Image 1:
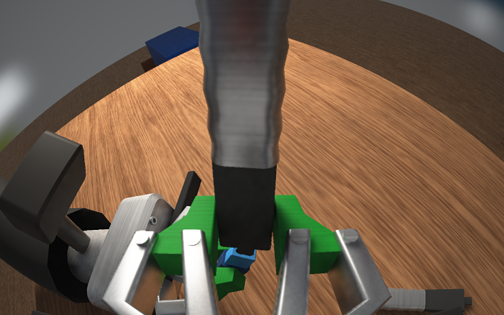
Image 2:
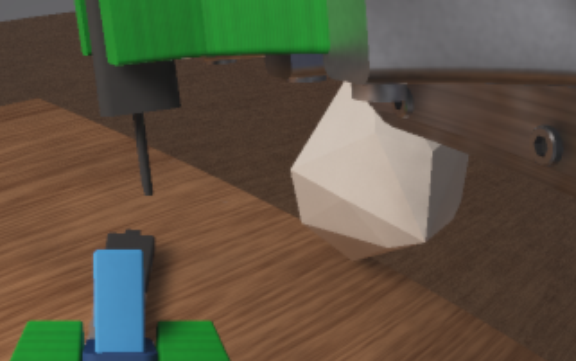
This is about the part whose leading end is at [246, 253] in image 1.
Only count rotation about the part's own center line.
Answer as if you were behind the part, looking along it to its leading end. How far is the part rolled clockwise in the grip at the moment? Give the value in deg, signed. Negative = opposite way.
7
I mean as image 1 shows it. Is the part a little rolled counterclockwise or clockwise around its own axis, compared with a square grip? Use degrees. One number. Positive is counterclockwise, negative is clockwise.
-7
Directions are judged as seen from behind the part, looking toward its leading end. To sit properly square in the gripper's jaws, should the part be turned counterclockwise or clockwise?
counterclockwise
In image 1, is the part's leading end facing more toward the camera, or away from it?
away
